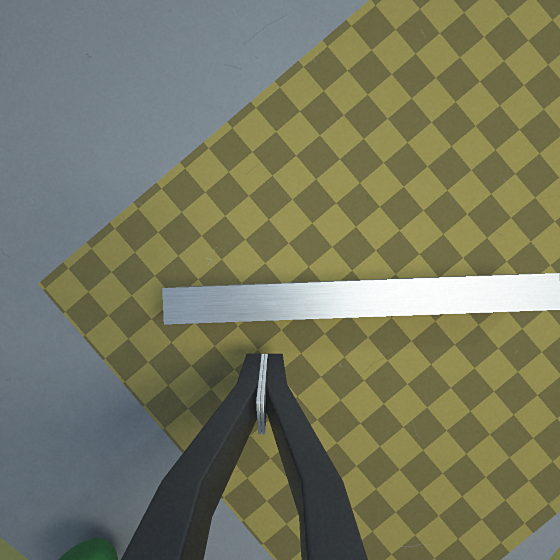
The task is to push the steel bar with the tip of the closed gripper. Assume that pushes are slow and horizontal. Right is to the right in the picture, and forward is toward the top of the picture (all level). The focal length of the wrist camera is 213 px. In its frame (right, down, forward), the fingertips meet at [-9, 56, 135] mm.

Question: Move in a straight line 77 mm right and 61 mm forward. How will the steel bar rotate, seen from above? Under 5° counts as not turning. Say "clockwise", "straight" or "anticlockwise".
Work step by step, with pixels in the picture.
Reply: The push goes from [265, 368] to [387, 272].
In the picture, it goes mostly right.
The center of mass is at [353, 297].
The push's line passes through the center of mass.
Pushing right, through the center of mass, slides it with almost no turn.
Answer: straight

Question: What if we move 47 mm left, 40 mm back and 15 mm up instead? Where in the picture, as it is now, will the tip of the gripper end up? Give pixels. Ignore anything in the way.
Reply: [181, 448]

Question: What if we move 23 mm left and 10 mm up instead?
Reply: [224, 375]
